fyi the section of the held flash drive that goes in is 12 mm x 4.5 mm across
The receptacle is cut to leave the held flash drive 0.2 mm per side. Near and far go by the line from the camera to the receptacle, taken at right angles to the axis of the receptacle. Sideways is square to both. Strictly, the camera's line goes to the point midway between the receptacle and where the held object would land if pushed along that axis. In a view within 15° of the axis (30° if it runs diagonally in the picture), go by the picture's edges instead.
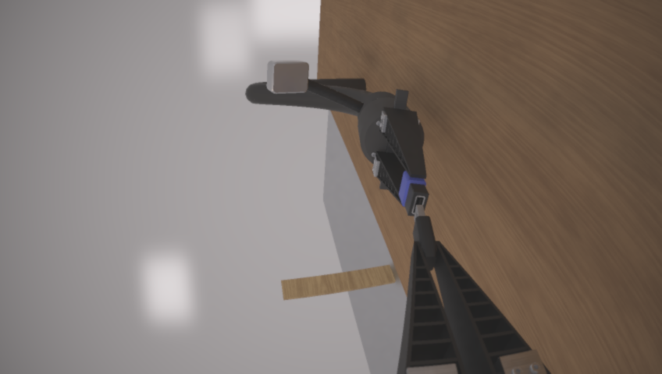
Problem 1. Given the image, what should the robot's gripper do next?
Swing the held flash drive's rear end 6° to the right and 10° nearer to the camera, pivoting on its leading end. Turn it 9° clockwise, as seen from its rear end. Move the held flash drive 1.5 mm to the right. Then slide it straight in.

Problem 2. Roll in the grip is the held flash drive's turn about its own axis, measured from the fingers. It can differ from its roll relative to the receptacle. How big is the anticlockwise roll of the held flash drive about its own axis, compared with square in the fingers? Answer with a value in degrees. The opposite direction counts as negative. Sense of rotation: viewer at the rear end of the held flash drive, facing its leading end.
+3

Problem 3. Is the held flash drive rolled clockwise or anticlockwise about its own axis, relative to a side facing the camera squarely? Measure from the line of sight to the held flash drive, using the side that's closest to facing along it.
Clockwise

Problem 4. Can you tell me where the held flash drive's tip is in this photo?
[418, 211]

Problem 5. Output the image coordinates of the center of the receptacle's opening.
[418, 205]

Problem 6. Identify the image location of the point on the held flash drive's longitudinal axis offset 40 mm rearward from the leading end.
[428, 261]

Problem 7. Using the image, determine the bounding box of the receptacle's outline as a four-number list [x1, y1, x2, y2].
[412, 196, 424, 213]

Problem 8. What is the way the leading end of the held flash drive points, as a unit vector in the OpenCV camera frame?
[0.06, -0.64, 0.77]

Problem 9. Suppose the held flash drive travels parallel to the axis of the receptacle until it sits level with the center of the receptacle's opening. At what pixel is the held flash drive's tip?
[416, 205]

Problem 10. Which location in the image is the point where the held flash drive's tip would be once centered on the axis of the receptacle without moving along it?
[420, 210]
